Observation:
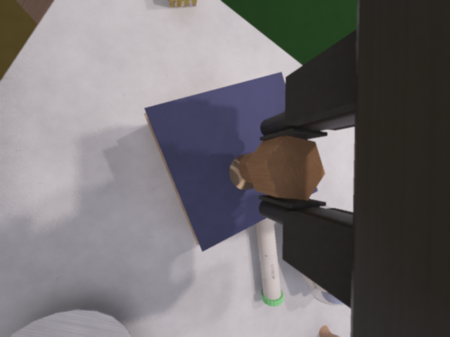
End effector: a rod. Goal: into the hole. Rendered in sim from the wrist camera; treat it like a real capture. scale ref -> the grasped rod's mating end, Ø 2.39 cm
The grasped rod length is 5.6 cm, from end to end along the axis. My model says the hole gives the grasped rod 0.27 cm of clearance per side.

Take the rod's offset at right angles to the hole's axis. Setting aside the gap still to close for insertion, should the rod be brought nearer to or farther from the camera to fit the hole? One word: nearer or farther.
nearer
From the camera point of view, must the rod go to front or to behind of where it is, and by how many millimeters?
To front, 2.8 mm
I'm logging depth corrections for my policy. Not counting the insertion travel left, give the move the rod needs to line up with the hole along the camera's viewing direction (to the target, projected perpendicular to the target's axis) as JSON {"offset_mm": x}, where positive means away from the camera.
{"offset_mm": -2.8}
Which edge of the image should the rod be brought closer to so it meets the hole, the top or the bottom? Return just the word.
bottom
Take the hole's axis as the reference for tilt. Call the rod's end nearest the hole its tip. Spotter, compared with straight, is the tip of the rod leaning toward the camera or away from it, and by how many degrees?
Away from the camera, 2°
